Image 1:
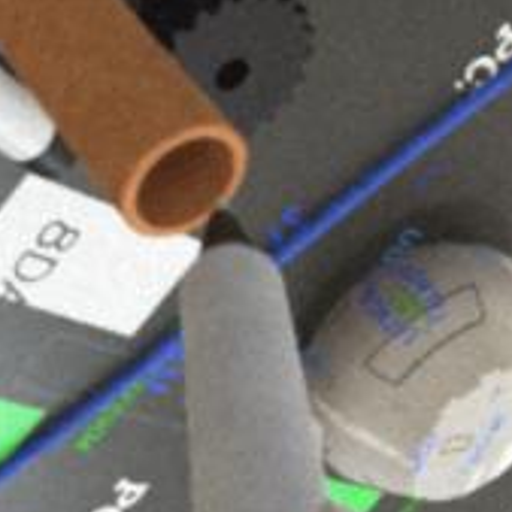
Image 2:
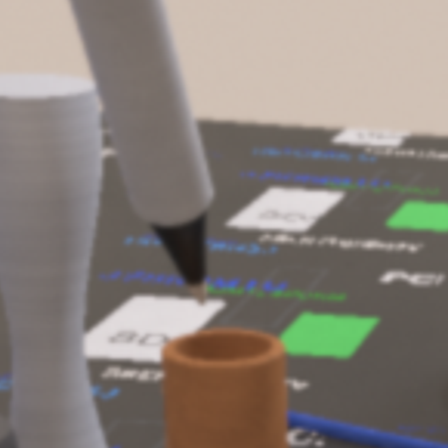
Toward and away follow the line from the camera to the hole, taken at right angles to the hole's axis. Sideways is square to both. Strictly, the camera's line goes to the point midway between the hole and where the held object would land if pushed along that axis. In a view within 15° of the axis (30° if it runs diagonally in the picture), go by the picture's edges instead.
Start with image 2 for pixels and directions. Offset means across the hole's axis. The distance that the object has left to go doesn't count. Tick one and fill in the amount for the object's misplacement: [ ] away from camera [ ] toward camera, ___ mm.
Toward camera, 0.9 mm

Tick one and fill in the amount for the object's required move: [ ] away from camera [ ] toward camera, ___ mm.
Away from camera, 0.9 mm

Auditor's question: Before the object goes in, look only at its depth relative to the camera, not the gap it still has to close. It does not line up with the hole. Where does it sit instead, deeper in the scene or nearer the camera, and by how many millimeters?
Nearer the camera, 0.9 mm

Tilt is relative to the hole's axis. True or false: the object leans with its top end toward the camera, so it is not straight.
True

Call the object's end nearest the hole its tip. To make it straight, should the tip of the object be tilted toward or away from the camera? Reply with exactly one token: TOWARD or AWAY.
TOWARD

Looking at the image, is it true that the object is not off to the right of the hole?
Yes

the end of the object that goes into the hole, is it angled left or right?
right

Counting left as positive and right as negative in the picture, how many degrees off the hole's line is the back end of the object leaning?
8°
